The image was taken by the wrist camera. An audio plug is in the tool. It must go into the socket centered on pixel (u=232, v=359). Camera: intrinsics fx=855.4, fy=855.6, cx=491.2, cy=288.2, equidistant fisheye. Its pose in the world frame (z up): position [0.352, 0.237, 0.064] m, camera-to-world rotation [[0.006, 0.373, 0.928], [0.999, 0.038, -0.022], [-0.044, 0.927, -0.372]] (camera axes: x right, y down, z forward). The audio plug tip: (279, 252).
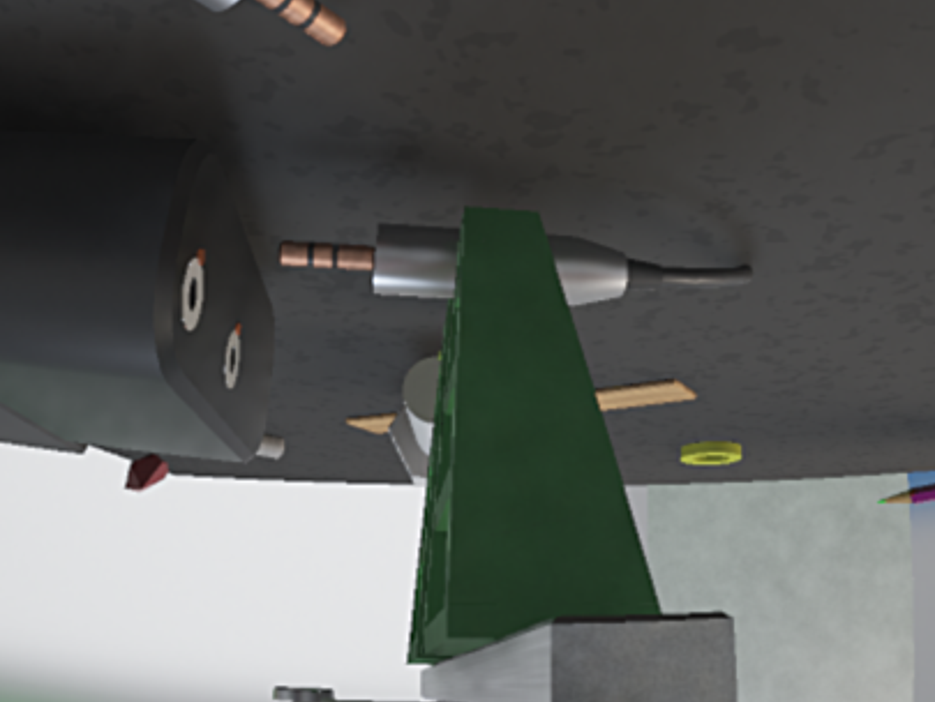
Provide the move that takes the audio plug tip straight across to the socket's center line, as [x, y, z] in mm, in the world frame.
[11.1, -1.2, 13.4]
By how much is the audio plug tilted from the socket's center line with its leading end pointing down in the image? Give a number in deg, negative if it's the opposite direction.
1
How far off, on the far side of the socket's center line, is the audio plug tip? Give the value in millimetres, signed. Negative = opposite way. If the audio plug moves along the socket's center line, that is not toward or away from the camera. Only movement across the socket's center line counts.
-6.1
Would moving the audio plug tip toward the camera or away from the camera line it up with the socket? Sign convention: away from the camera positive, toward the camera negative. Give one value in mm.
6.1
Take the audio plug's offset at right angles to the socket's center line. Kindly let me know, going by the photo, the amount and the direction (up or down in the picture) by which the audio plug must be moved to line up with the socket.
Down, 16.4 mm
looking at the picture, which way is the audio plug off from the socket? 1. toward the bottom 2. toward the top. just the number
2
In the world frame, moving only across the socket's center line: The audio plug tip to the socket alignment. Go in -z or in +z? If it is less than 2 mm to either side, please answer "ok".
+z
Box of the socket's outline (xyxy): [229, 345, 235, 373]
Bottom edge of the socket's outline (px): (231, 373)
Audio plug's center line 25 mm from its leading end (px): (452, 262)
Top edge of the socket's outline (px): (233, 345)
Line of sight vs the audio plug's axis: 83°
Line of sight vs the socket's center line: 78°
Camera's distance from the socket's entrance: 13.1 cm
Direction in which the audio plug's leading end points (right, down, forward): [-0.99, -0.06, -0.12]
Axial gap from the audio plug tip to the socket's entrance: 7.0 mm
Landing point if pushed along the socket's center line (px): (232, 248)
